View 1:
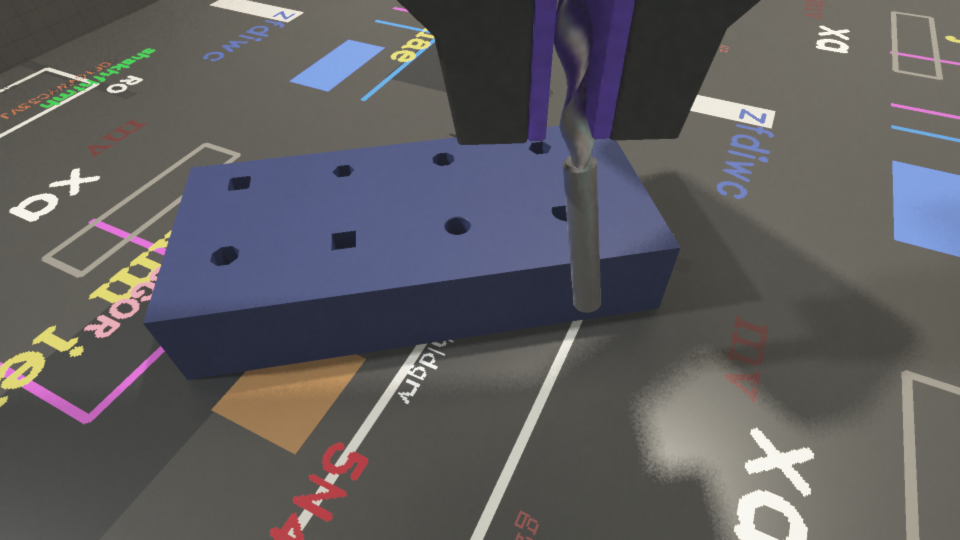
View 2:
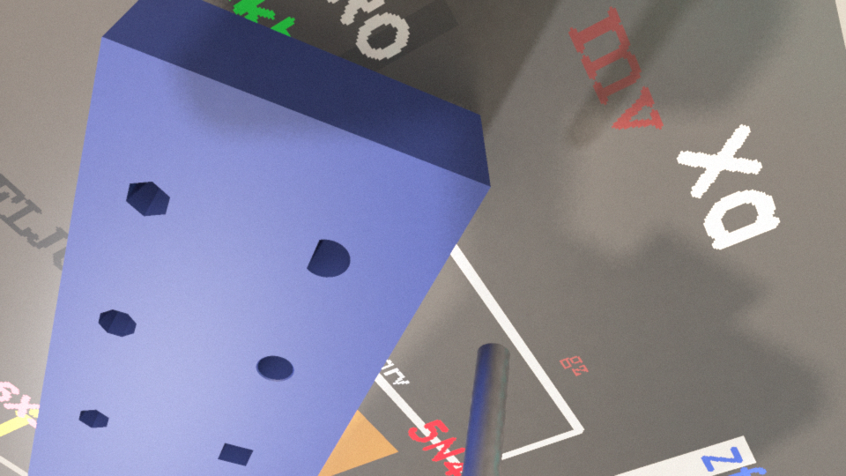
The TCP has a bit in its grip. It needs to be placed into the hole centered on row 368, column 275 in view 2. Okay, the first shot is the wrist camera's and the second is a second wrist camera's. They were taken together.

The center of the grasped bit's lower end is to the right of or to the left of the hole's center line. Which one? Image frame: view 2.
Right
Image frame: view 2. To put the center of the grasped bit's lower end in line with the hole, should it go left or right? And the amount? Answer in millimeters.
Left, 33.3 mm
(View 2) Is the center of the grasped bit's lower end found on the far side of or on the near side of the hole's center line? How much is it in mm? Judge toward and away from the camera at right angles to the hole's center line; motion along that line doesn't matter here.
Near side, 9.4 mm
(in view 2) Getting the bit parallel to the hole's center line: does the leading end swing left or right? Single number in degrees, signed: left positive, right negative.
9
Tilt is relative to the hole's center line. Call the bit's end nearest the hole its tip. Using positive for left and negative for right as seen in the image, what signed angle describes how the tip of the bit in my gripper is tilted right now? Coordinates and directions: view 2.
-9°
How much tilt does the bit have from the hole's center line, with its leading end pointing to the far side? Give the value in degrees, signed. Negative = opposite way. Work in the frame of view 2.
-5
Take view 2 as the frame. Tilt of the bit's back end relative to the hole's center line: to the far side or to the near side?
Far side
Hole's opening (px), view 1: (457, 225)
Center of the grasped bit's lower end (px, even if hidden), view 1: (587, 304)
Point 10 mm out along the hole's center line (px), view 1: (455, 189)
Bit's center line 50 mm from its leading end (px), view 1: (571, 21)
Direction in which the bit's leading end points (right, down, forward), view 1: [0.17, 0.73, 0.66]
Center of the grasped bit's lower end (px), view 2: (493, 351)
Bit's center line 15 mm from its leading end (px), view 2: (484, 438)
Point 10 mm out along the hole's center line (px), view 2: (263, 420)
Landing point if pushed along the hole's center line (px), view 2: (492, 338)
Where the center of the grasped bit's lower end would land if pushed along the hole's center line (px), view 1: (585, 313)
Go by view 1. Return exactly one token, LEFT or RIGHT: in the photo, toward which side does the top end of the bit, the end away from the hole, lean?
LEFT
